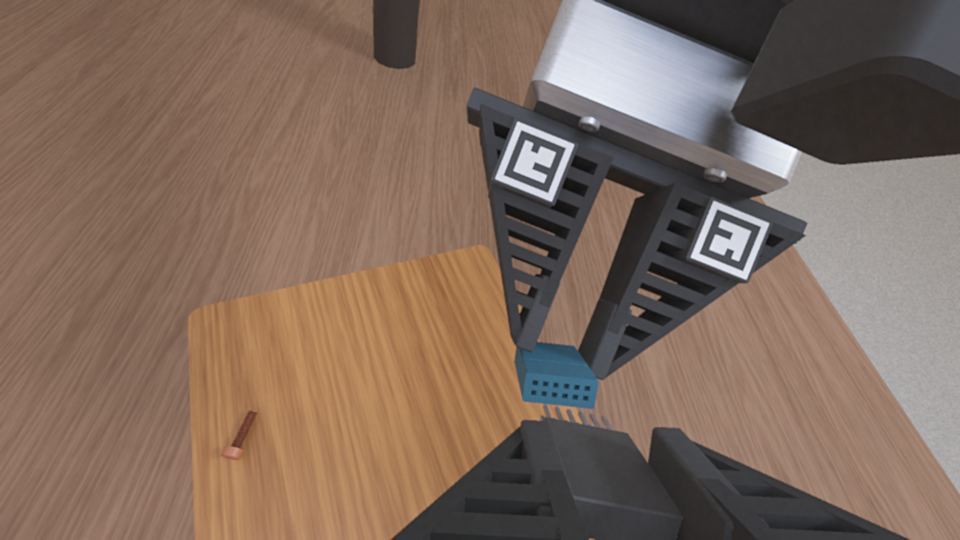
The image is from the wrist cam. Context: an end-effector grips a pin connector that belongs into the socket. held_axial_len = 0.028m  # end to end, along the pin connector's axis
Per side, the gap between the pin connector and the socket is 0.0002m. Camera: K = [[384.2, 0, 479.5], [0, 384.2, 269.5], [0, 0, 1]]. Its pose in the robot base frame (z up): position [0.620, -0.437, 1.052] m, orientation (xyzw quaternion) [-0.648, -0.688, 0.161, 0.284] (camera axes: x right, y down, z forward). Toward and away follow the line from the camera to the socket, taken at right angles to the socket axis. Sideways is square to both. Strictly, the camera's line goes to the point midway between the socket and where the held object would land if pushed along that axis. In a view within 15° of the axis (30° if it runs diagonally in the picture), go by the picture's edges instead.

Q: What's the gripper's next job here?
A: Turn the pin connector 5° counterclockwise, as seen from its tail end. Then push it straight in.
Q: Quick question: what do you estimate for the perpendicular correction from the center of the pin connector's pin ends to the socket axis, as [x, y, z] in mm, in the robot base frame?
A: [-0.1, -0.2, 0.0]
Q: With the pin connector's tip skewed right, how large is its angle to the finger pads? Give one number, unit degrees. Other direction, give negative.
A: 0
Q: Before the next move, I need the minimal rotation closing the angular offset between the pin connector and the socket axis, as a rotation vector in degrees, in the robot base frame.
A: [0, 0, 0]
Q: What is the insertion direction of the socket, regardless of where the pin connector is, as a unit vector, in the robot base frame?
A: [-0.72, 0.13, -0.69]
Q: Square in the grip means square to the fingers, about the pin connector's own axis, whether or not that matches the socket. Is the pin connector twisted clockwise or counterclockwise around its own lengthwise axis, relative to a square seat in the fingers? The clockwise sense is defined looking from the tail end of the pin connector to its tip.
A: Clockwise
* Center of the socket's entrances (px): (560, 390)
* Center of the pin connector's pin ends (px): (572, 417)
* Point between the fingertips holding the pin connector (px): (596, 463)
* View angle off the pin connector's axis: 32°
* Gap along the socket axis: 11.7 mm
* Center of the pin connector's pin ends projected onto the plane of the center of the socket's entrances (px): (561, 391)
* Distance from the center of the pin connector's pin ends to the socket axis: 0.2 mm
